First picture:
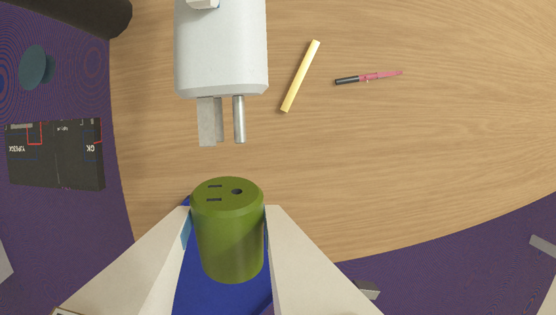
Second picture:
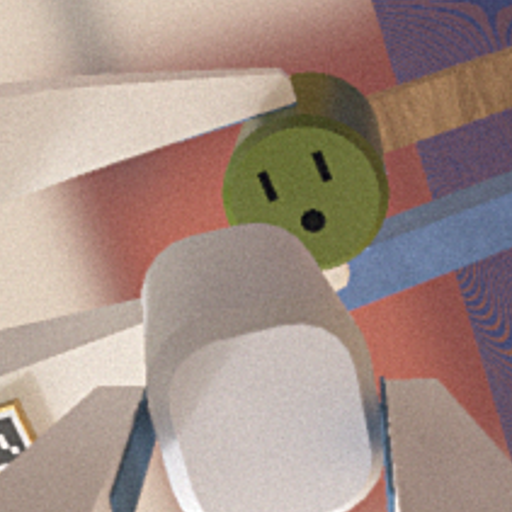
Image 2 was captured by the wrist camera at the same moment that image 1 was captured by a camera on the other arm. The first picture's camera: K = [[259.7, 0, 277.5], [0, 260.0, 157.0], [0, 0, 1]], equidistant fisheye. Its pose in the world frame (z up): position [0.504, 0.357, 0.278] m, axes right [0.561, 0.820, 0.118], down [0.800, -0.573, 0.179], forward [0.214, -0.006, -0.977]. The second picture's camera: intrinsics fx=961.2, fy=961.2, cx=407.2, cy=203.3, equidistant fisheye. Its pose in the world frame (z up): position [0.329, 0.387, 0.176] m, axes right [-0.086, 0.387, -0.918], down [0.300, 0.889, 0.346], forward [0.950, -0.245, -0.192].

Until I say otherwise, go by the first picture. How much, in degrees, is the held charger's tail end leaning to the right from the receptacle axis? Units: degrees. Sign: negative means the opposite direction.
-1
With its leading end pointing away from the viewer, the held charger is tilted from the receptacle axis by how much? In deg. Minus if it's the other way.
-13
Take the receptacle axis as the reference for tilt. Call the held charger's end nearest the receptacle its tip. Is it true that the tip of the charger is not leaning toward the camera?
No
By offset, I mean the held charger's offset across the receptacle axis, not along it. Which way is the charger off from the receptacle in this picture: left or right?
right
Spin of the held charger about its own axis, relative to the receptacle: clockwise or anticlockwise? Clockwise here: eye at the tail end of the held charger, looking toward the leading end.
Clockwise
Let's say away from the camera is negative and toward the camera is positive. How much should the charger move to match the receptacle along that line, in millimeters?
-15.8 mm
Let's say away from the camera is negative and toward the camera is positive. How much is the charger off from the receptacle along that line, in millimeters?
+15.8 mm
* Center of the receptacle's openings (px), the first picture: [224, 192]
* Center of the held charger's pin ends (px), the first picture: [225, 143]
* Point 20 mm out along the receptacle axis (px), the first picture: [222, 154]
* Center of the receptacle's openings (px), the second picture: [303, 197]
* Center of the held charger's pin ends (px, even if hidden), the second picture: [226, 287]
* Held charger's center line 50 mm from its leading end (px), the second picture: [259, 392]
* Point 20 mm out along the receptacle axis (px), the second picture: [300, 230]
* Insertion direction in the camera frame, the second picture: [-0.07, -0.33, 0.94]
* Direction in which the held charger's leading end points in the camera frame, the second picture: [-0.27, -0.22, 0.94]
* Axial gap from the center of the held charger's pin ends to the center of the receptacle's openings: 31.1 mm
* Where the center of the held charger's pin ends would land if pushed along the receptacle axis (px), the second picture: [241, 229]
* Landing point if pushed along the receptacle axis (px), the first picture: [229, 210]
